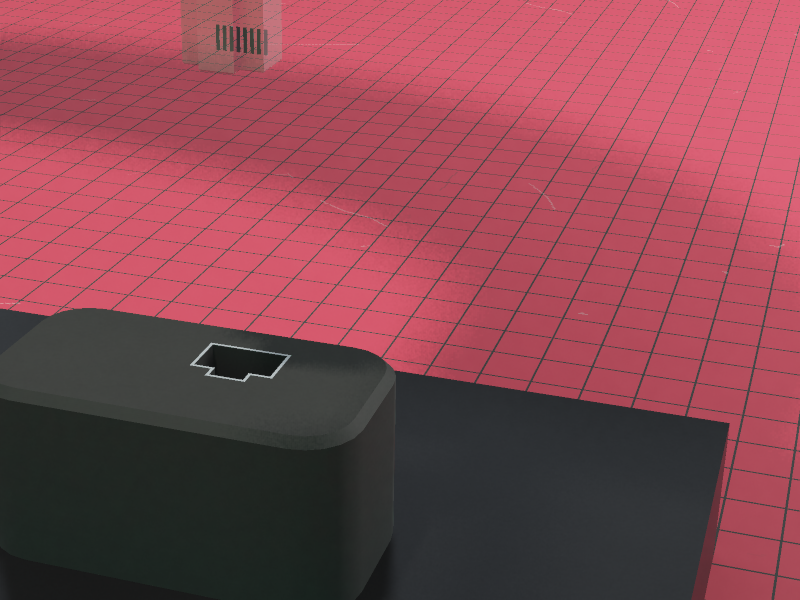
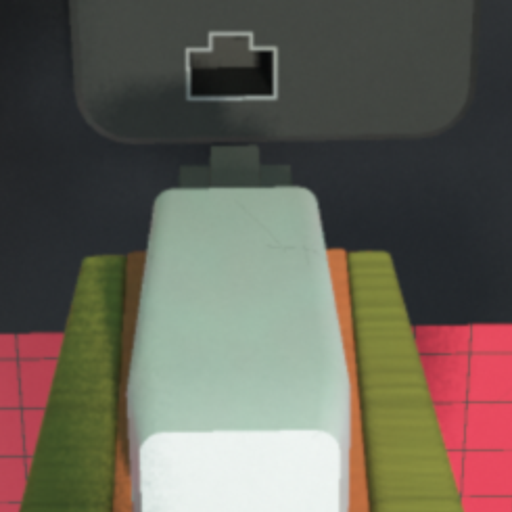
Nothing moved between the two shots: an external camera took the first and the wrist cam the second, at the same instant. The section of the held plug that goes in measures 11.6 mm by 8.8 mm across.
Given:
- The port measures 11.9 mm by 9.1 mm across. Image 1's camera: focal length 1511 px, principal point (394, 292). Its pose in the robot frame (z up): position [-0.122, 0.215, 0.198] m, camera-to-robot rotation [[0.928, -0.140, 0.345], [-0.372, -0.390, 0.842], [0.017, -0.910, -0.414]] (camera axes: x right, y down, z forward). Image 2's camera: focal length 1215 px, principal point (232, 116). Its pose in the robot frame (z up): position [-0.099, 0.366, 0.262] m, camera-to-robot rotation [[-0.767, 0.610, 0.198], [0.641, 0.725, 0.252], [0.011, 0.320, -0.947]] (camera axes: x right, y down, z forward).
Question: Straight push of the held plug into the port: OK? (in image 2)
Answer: Yes. It's lined up and straight, so push it straight in.
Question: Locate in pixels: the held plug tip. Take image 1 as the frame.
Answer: (232, 62)
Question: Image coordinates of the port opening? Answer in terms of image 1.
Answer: (240, 360)
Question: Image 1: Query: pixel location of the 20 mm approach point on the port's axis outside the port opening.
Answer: (237, 233)
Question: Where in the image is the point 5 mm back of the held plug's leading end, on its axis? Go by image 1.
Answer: (231, 25)
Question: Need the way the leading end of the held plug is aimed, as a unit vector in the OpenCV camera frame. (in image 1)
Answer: [-0.02, 0.91, 0.42]
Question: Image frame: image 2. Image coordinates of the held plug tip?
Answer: (235, 193)
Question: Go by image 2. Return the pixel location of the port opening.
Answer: (231, 73)
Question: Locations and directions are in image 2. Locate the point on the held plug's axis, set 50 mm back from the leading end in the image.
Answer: (239, 473)
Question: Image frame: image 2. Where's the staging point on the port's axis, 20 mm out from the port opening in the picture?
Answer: (233, 119)
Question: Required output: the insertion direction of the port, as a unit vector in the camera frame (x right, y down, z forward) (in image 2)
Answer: [-0.01, -0.32, 0.95]
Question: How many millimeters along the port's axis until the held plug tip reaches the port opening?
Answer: 44.8 mm
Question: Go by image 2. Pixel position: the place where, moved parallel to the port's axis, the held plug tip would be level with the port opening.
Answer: (231, 73)
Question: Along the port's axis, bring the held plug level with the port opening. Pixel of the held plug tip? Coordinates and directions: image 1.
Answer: (240, 360)
